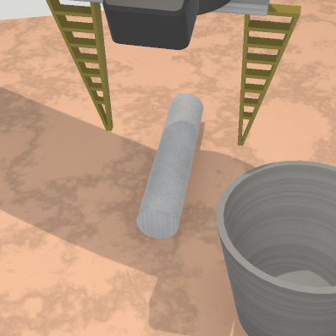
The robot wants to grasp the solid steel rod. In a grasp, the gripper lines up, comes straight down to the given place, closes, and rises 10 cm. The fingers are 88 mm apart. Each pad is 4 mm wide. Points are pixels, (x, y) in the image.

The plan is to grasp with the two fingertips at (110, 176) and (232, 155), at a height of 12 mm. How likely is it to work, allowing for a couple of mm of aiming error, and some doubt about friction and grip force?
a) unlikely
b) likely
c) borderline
c
